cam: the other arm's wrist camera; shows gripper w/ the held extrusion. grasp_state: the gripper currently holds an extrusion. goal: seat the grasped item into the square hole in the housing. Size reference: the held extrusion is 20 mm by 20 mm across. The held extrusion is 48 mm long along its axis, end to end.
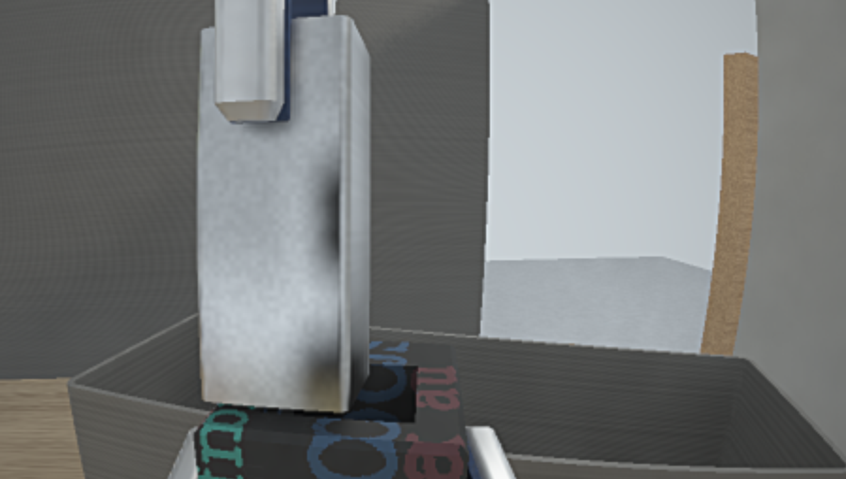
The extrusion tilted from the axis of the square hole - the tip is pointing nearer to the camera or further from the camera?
Nearer
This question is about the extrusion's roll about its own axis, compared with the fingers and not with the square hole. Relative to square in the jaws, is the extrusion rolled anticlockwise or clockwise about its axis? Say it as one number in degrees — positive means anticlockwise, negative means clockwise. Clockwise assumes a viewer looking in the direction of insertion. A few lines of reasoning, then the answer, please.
Across its tip, its midline runs from [226, 381] to [360, 389]
Square in the fingers, that would run from [226, 381] to [360, 389]
So it's rolled about 0°
Answer: 0
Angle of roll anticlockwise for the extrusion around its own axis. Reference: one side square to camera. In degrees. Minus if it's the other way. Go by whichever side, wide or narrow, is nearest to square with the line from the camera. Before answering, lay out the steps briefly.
Across its tip, its midline runs from [226, 381] to [360, 389]
Square to the camera, that would run from [221, 386] to [361, 384]
So it's rolled about 15° clockwise
Answer: -15
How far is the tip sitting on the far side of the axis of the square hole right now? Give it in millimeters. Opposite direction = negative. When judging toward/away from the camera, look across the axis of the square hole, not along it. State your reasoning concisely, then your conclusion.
Tip at [291, 385], square hole at [346, 387]
Gap along the axis ≈ 1.6 mm
Pushed straight in, it lands at [291, 396]
Its miss has a component of 8.4 px nearer to the camera
Scale that way ≈ 2.77 px/mm
Offset = 8.4 / 2.77 = 3.0 mm
Answer: -3.0
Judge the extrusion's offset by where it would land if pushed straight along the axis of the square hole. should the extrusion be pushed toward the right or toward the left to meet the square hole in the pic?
toward the right
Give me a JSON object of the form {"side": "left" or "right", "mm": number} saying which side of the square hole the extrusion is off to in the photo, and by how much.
{"side": "left", "mm": 8.0}
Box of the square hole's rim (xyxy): [259, 359, 418, 423]
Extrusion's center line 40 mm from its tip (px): [290, 101]
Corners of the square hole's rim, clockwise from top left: [293, 359], [418, 366], [415, 423], [259, 412]
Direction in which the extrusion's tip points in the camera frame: [0.00, 0.99, 0.12]
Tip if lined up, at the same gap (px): [346, 377]
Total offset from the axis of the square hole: 8.6 mm
